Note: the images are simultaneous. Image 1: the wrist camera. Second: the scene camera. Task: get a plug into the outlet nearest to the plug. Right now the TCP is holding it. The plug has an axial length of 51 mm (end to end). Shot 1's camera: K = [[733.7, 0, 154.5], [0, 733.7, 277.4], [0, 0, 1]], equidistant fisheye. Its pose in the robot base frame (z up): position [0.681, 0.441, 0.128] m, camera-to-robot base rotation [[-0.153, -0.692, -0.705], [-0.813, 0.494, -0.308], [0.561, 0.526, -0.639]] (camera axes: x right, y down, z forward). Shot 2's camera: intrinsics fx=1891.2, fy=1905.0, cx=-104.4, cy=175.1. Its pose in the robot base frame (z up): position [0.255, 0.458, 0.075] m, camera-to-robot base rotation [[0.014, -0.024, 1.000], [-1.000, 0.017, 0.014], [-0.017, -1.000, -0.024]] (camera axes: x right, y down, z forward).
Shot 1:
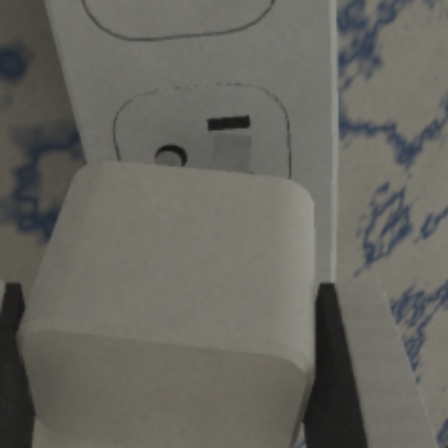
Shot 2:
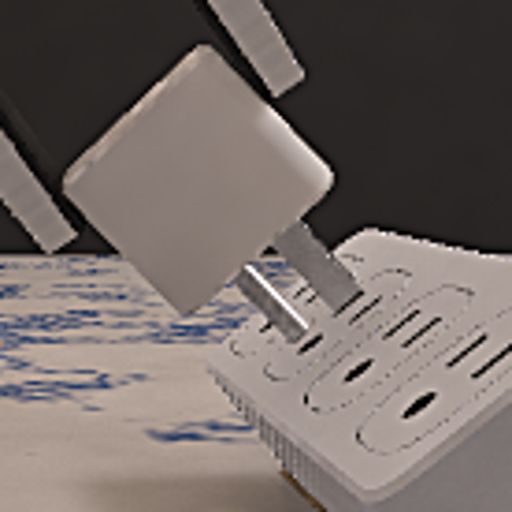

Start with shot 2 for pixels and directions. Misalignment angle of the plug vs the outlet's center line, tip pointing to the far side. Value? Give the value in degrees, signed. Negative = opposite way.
0

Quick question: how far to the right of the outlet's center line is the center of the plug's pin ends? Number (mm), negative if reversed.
-0.3

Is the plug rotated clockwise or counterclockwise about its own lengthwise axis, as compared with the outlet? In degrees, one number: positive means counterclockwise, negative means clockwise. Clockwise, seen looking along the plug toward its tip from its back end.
-9

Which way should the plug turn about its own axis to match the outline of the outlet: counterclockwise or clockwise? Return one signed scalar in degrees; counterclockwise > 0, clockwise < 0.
9

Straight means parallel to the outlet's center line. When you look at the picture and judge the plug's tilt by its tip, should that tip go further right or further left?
The tip should go further left.

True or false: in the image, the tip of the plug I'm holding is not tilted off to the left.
True
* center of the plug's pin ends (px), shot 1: [201, 163]
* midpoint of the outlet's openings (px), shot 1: [203, 154]
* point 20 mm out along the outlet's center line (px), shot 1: [202, 229]
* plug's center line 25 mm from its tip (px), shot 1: [185, 261]
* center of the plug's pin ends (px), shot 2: [325, 314]
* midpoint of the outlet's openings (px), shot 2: [335, 324]
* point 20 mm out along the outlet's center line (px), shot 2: [267, 238]
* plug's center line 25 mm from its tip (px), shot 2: [230, 215]
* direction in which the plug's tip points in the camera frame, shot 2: [0.69, 0.72, -0.01]
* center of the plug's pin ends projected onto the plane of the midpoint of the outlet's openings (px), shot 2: [334, 325]
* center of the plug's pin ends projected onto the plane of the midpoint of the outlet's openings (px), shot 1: [202, 154]
